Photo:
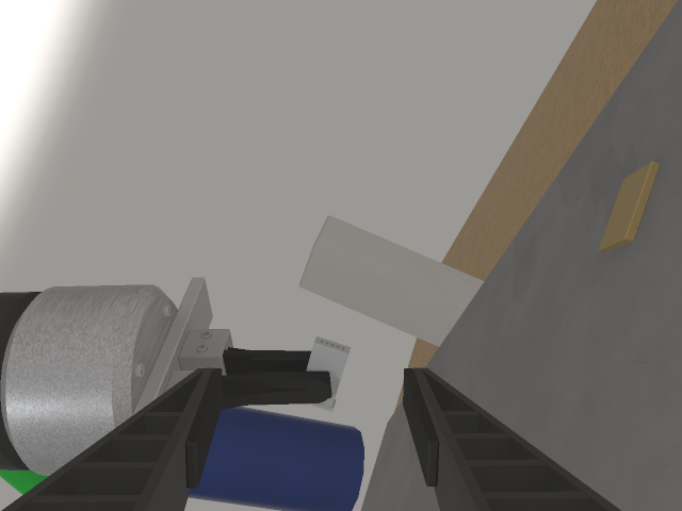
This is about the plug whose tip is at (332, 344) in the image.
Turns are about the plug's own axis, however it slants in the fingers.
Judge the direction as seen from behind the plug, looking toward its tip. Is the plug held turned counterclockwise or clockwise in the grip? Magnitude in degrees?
8.5° counterclockwise
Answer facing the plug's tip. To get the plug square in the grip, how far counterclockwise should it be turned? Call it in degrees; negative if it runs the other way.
8.5
